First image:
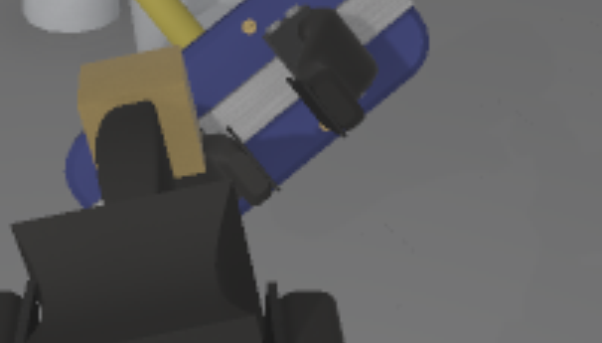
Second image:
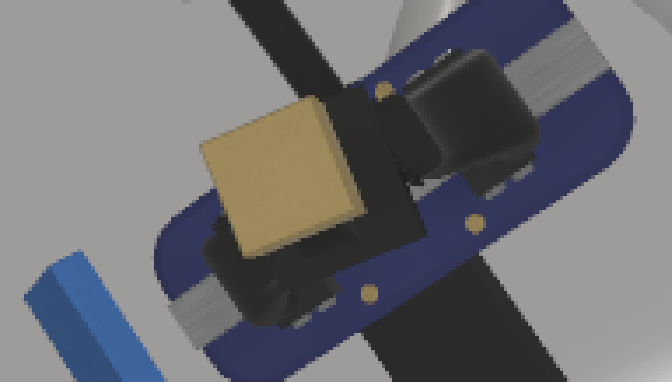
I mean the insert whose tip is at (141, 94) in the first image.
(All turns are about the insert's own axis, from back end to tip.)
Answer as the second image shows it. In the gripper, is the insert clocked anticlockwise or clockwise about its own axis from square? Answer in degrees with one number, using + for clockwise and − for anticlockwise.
12.5
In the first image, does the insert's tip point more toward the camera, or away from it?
Away
